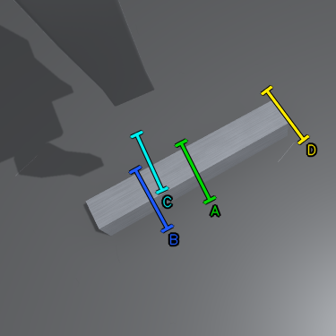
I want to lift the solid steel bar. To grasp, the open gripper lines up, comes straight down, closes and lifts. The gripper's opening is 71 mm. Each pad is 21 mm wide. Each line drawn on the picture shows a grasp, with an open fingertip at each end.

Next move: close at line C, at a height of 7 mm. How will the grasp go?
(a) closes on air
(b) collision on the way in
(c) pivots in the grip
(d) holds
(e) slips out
b
